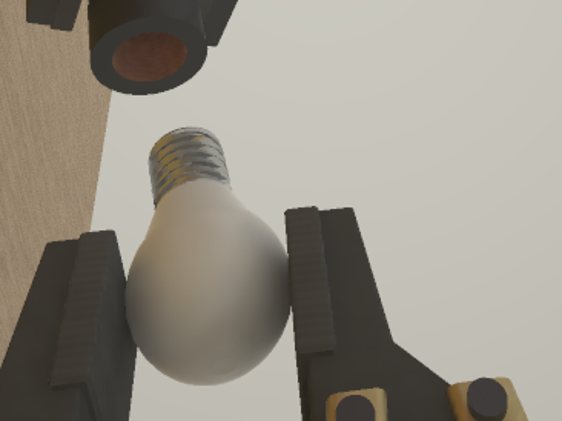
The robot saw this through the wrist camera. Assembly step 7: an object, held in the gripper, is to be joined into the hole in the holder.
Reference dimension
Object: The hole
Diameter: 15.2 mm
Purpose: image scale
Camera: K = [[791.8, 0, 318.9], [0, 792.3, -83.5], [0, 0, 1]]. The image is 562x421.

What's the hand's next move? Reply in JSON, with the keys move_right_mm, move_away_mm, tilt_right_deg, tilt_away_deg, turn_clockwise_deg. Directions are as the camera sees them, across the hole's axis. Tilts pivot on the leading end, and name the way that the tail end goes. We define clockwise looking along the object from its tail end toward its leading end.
{"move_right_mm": -4.2, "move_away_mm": 0.0, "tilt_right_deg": -1, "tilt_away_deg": 12, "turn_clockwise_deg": 0}
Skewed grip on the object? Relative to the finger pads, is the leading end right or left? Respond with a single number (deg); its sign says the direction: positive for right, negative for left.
-10
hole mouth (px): (150, 57)
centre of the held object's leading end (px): (185, 153)
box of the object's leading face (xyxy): [149, 125, 220, 180]
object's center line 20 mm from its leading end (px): (200, 238)
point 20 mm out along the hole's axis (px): (160, 136)
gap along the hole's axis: 24.7 mm
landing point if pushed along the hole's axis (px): (170, 54)
